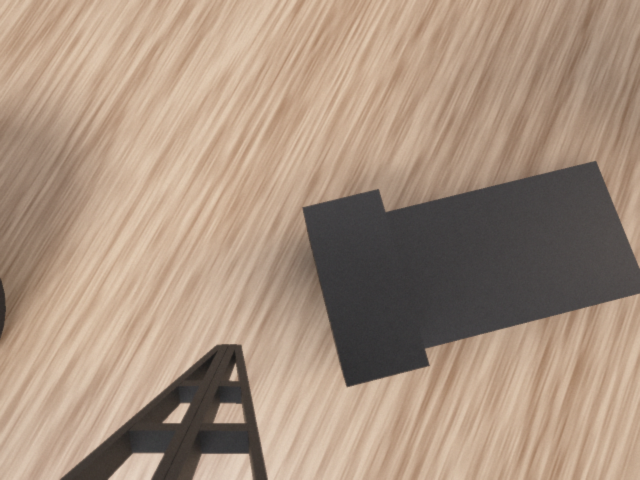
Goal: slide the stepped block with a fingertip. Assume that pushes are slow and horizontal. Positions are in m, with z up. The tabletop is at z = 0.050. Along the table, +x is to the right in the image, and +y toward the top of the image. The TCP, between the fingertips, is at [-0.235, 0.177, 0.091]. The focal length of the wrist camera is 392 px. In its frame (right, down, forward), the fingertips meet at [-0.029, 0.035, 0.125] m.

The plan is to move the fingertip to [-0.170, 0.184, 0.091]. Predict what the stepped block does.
It slides, and turns counterclockwise by about 20° (seen from above).

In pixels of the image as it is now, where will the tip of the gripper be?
[430, 328]

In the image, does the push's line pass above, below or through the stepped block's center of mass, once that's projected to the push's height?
Below it

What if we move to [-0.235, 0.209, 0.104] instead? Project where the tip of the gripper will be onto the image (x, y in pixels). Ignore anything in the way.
[224, 241]

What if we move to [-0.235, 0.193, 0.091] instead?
[231, 298]
